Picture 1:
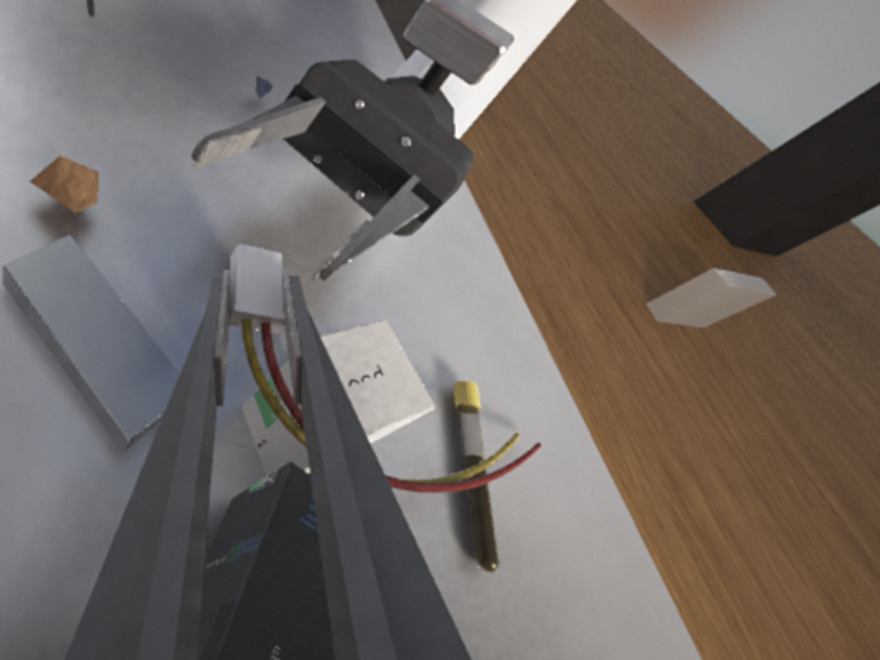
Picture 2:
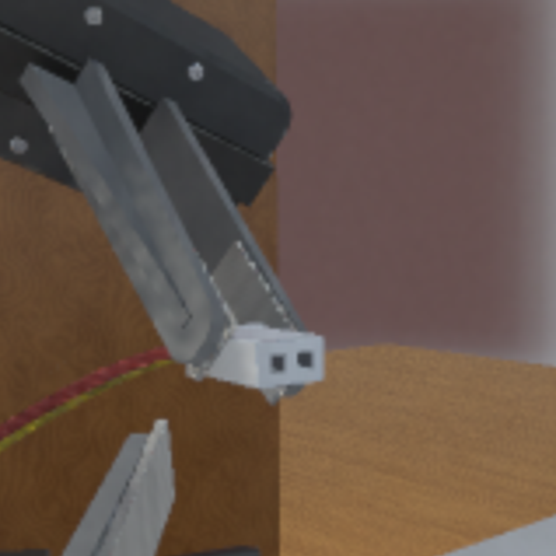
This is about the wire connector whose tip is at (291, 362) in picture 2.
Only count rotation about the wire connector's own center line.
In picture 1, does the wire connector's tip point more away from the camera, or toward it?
away
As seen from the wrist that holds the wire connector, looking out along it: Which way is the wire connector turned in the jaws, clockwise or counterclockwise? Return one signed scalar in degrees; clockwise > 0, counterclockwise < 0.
22
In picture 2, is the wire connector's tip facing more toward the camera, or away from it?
toward
